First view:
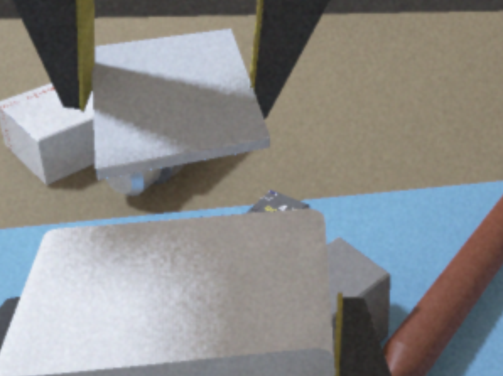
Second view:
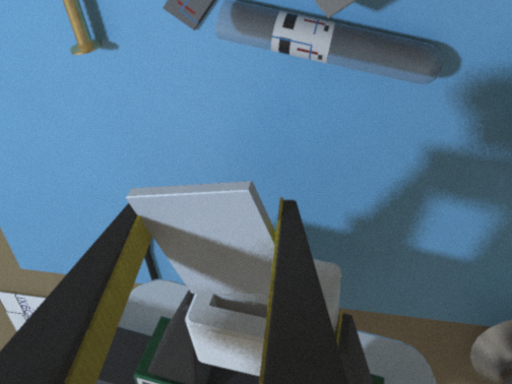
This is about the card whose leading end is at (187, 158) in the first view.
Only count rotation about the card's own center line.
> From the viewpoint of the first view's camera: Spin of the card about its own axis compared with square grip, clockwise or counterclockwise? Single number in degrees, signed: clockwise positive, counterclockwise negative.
-7

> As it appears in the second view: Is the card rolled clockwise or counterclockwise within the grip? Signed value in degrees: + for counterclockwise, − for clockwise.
-7

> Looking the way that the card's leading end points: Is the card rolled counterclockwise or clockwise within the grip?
Clockwise

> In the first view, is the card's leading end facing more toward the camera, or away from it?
Toward

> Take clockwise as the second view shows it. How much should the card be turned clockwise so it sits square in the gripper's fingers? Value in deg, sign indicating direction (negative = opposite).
-7
